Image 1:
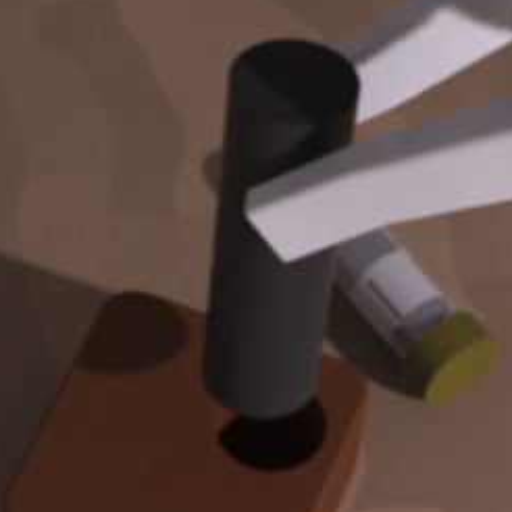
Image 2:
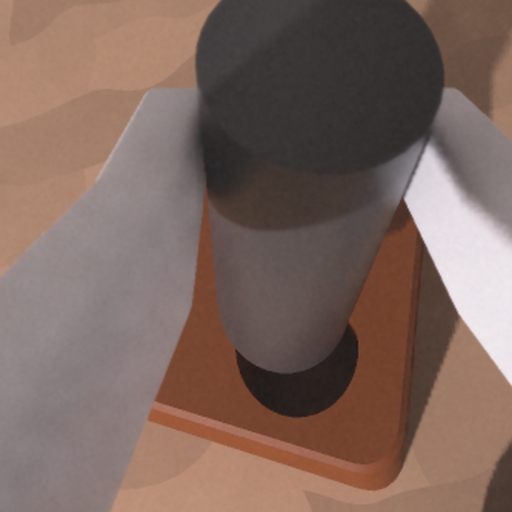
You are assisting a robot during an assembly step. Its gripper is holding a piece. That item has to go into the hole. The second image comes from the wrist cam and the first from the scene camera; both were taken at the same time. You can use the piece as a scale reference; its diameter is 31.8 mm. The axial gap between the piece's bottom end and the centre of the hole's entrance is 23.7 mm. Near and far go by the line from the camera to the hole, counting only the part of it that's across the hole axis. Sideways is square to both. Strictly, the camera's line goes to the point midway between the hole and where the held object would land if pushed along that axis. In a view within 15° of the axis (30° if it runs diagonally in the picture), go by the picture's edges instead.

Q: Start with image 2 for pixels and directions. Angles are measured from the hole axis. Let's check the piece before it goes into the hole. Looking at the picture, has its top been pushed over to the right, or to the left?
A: Right
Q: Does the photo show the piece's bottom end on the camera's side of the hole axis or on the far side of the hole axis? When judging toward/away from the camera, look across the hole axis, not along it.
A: far side
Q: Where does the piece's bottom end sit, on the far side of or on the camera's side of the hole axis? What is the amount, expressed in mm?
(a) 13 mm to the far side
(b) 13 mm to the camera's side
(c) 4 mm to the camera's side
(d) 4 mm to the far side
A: d
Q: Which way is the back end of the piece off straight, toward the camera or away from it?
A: Toward the camera, by 5.1°.
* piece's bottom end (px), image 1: (259, 375)
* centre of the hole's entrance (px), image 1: (270, 423)
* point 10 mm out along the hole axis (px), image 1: (272, 404)
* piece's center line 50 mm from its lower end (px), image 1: (275, 240)
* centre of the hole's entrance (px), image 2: (295, 343)
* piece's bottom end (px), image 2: (283, 296)
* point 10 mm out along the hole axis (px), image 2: (291, 332)
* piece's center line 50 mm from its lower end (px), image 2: (295, 214)
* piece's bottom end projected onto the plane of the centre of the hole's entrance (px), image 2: (295, 324)
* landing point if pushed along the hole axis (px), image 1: (254, 421)
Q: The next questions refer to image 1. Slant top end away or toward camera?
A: toward
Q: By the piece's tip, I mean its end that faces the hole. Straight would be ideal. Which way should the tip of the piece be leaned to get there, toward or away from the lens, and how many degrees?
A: Away from the lens, 10.4°
